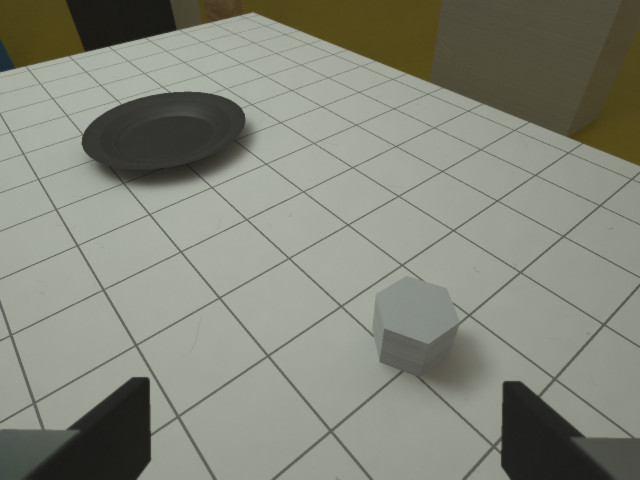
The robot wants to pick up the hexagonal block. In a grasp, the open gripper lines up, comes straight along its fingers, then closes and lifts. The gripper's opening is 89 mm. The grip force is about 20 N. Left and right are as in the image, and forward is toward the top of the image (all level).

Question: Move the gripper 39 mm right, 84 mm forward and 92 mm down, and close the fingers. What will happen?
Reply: It's held firmly, and lifts cleanly.
